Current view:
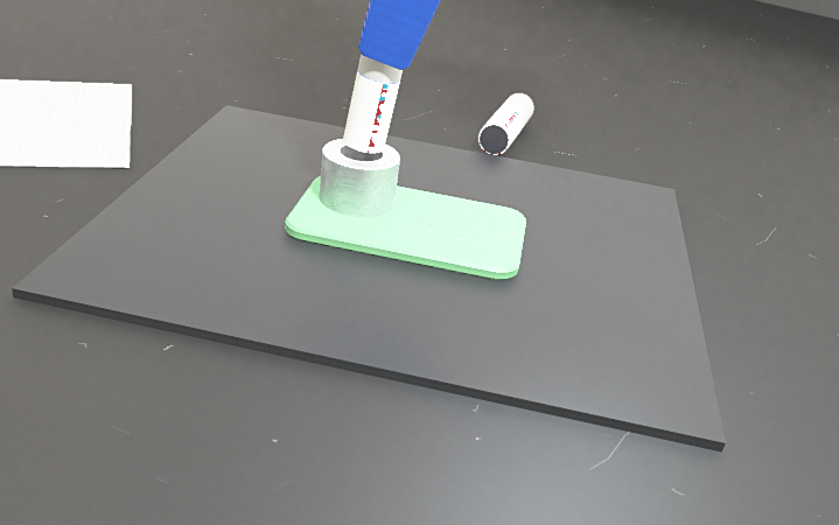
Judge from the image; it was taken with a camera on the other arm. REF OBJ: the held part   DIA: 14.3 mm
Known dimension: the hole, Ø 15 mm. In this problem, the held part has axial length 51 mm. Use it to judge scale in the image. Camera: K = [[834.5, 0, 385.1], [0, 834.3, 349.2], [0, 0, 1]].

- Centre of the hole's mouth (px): (361, 152)
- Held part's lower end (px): (363, 145)
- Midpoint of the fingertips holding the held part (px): (382, 54)
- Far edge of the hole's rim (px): (362, 144)
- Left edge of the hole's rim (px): (340, 150)
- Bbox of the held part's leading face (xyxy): [343, 136, 383, 154]
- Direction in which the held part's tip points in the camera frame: [-0.23, 0.80, 0.56]
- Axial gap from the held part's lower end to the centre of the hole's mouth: 2.8 mm
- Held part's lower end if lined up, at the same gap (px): (362, 144)
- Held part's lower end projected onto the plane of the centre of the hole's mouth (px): (362, 152)
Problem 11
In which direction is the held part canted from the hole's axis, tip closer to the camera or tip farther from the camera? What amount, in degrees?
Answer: 0°
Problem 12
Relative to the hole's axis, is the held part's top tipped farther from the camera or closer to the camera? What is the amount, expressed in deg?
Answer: 0°
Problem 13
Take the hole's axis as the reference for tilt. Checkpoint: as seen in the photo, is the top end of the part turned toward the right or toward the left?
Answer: right
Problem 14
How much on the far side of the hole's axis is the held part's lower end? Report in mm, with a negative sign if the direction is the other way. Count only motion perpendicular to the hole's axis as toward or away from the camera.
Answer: -0.1
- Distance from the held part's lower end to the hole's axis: 0.3 mm
